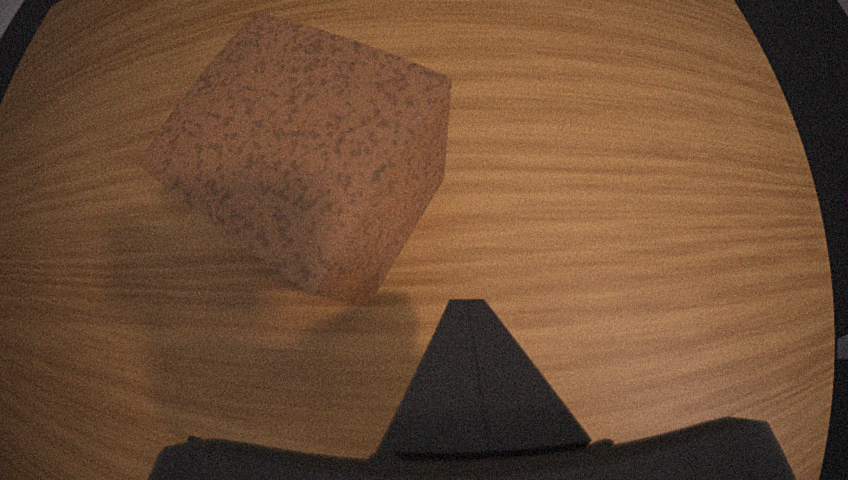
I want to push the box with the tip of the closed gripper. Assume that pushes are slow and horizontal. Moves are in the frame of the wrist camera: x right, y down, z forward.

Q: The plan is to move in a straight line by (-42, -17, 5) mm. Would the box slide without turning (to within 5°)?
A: No
